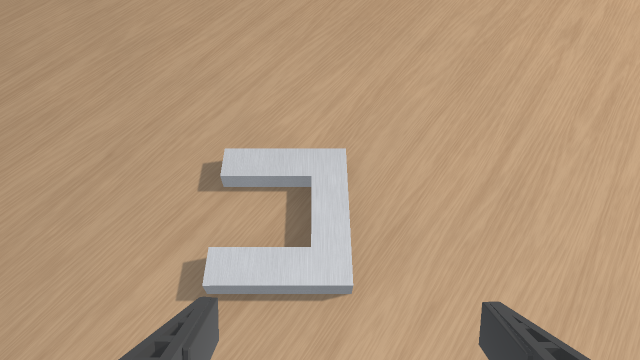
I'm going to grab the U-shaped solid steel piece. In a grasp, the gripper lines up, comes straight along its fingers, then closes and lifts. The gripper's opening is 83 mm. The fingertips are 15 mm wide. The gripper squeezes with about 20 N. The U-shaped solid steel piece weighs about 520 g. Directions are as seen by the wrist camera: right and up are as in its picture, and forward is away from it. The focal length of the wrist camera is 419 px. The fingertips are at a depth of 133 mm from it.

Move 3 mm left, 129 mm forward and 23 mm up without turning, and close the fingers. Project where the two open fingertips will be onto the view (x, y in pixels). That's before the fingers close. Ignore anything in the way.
(263, 213) and (395, 216)

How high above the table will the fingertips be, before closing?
11 mm

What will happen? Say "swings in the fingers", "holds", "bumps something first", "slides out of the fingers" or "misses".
holds

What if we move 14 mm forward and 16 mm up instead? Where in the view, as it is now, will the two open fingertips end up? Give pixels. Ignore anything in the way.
(228, 258) and (464, 262)

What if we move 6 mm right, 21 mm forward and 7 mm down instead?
(248, 319) and (474, 323)

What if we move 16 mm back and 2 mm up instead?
(205, 328) and (501, 333)

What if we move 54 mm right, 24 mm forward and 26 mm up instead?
(377, 227) and (597, 231)

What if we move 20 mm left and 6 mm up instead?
(156, 300) and (417, 304)

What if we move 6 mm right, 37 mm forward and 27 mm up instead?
(255, 221) and (459, 225)
